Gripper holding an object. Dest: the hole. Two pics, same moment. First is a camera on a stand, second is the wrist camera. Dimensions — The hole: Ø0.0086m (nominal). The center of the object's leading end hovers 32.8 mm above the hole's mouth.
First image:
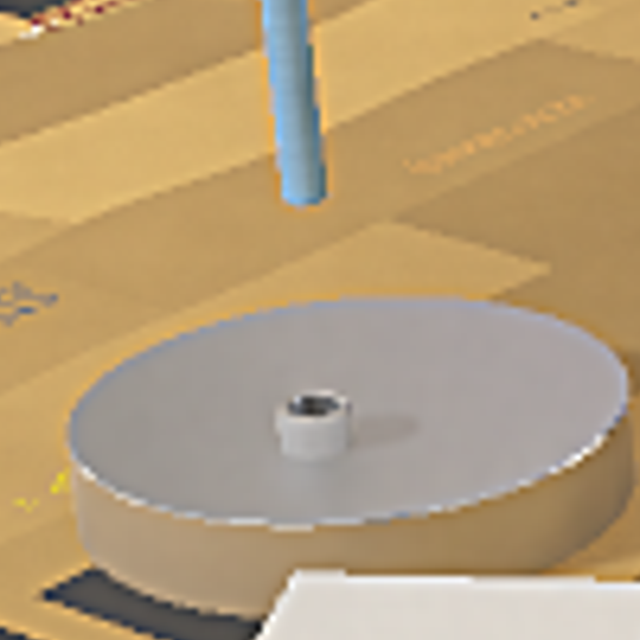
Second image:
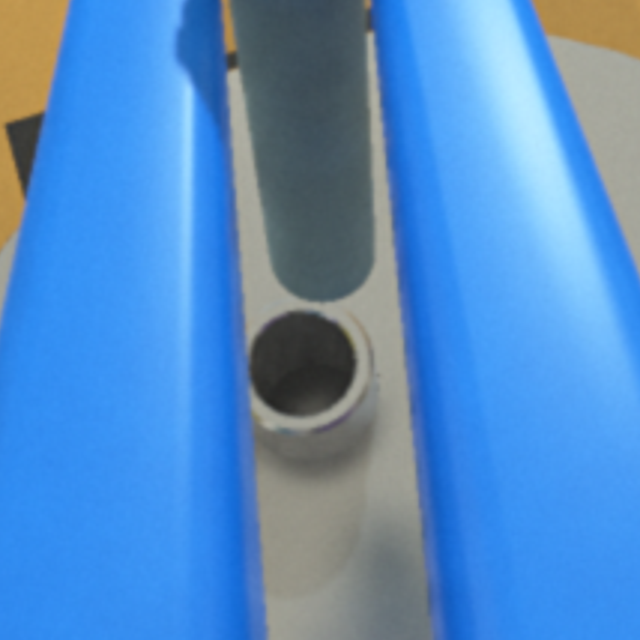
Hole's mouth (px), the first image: [314, 404]
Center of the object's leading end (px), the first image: [306, 200]
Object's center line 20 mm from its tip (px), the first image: [292, 80]
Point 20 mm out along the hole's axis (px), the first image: [304, 289]
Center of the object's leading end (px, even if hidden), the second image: [322, 256]
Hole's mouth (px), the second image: [301, 363]
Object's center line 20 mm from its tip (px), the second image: [310, 129]
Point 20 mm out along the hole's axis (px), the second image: [278, 273]
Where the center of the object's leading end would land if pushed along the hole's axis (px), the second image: [354, 407]
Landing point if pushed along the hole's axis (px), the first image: [323, 390]
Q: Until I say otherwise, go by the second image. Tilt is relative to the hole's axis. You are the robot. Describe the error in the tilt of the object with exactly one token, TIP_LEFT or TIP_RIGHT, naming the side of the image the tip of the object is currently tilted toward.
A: TIP_LEFT
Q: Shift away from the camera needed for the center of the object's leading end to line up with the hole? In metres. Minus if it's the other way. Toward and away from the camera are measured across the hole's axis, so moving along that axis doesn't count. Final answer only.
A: 0.0046
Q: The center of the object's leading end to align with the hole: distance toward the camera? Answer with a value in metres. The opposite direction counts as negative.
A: -0.0046
